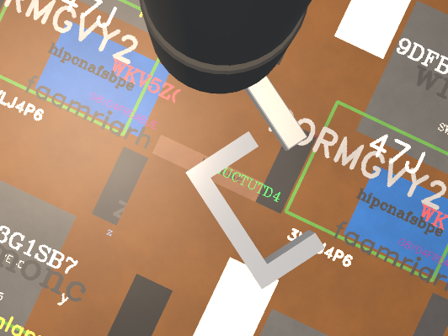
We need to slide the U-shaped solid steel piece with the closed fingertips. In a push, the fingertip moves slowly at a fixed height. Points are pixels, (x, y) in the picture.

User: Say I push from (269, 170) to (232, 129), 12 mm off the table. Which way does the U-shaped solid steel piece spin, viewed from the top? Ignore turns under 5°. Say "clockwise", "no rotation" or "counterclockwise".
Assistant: counterclockwise
